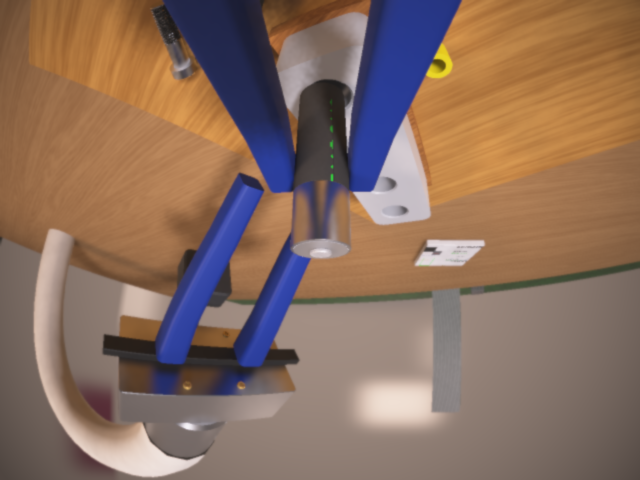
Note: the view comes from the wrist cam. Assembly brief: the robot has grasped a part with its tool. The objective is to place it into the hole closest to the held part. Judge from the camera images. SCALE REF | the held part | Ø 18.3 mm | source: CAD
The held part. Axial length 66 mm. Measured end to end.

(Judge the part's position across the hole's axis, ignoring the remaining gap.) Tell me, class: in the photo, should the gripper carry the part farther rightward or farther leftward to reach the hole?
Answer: It should carry it farther rightward.
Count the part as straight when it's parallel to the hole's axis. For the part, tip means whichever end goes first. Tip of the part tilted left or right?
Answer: Left
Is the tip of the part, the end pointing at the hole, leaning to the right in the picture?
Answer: No
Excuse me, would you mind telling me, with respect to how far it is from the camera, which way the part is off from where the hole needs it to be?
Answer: Too near the camera
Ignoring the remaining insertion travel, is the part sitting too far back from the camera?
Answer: No.
